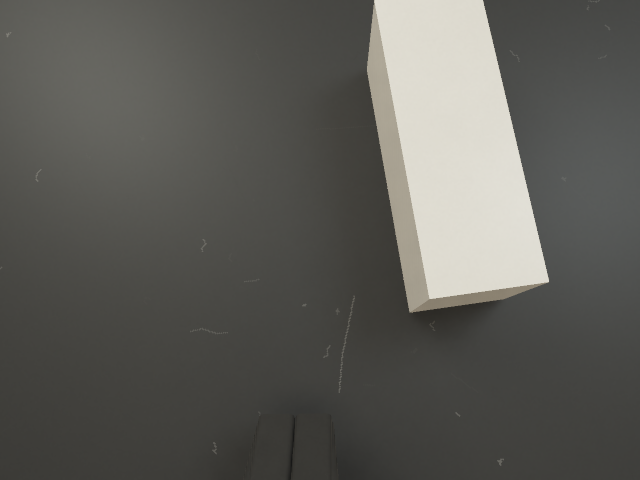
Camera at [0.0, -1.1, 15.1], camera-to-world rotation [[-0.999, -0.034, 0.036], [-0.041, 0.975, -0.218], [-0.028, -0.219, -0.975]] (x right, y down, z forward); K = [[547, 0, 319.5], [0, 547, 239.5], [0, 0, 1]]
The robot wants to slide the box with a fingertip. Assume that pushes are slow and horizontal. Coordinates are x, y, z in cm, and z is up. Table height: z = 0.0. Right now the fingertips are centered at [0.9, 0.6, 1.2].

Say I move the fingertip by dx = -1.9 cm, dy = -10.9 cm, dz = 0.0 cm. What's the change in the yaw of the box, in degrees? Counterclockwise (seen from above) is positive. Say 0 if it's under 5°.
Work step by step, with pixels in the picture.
The push goes from [296, 432] to [382, 34].
In the picture, it goes mostly up.
The center of mass is at [442, 157]. Projected to the push's height, it's at [439, 163].
The push's line passes left of the center of mass.
Pushing up, left of the center of mass, turns it clockwise.
Answer: -12
